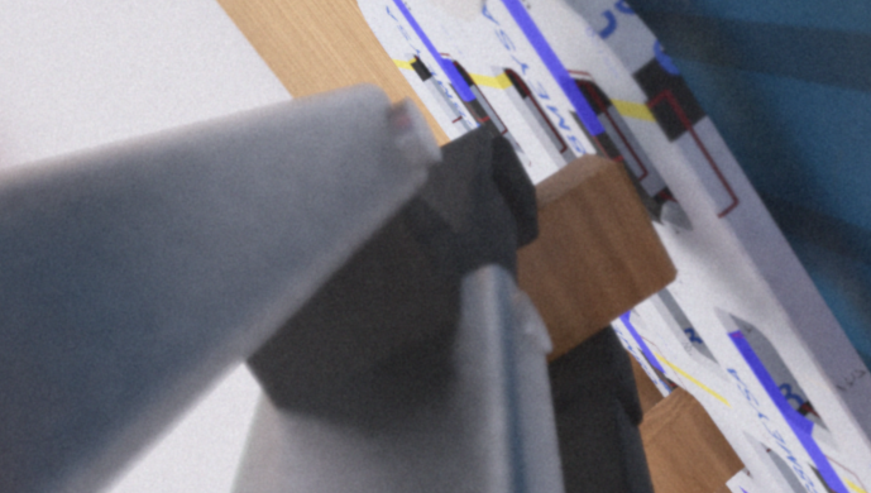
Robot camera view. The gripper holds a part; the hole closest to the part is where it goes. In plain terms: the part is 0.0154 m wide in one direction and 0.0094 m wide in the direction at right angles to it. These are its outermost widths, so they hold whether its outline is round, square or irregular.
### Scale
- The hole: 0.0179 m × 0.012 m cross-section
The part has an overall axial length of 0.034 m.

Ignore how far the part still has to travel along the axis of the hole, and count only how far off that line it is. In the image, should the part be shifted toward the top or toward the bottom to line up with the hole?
Toward the top
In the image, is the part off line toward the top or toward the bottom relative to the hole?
Toward the bottom
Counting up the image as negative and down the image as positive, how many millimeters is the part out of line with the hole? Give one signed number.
+5.9 mm
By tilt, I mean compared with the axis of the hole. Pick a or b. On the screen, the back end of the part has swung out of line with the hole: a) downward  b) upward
b
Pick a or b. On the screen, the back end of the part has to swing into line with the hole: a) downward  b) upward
a
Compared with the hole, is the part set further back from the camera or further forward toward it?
Further back
